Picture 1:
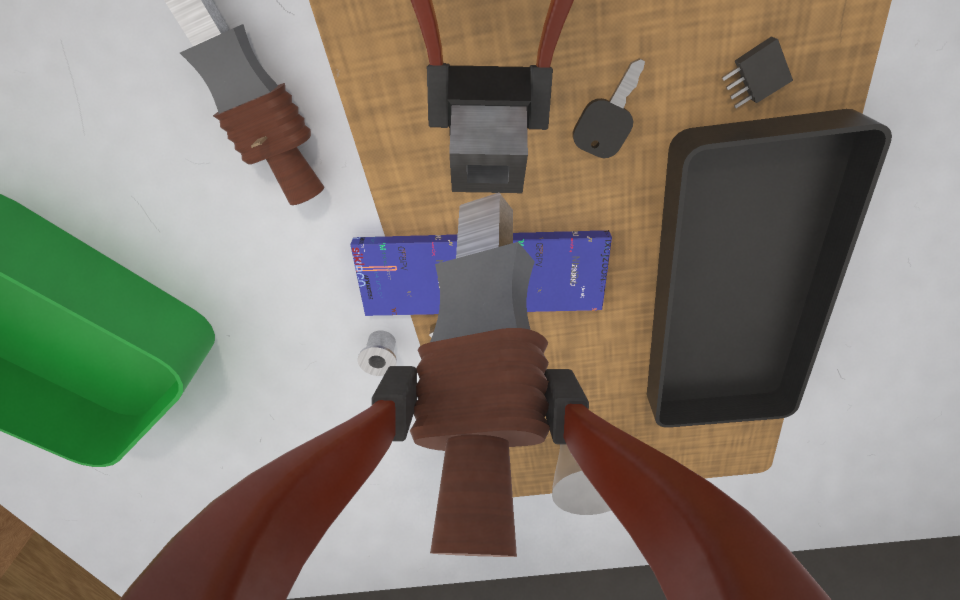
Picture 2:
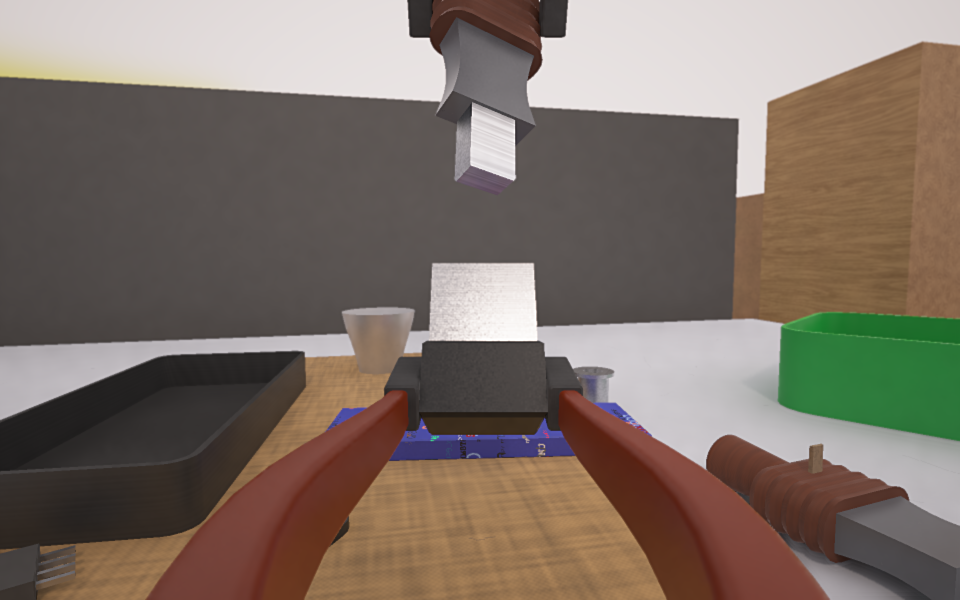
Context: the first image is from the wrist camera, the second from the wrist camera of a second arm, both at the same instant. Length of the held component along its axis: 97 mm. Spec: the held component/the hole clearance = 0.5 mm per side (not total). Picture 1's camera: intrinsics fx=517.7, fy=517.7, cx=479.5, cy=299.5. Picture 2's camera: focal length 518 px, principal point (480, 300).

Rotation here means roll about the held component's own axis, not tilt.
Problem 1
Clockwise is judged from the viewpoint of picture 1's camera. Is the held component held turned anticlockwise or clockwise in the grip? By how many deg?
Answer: 29 degrees anticlockwise
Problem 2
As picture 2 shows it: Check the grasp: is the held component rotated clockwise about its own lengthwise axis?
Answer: Yes
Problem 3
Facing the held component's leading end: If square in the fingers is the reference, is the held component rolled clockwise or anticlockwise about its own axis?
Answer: Clockwise
